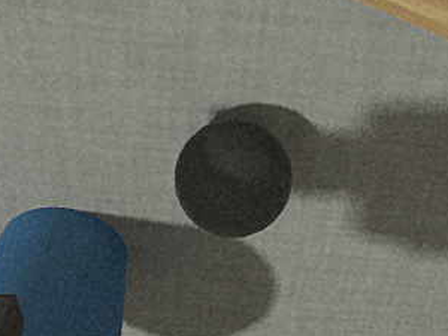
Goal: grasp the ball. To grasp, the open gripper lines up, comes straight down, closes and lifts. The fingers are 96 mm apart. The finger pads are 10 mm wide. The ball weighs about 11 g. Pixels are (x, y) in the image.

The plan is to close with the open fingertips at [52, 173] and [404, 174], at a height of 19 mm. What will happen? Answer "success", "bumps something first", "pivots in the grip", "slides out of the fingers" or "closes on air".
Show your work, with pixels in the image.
Way in: clear.
The fingers overlap it by 14 mm from their tips.
Width at the pads: 32 mm
Once gripped, the pads press on it about 10° from head-on.
Weight: about 11 g
Center of mass: [233, 177], 3 mm horizontally from the middle of where it's gripped
The pads can hold that.
Answer: success
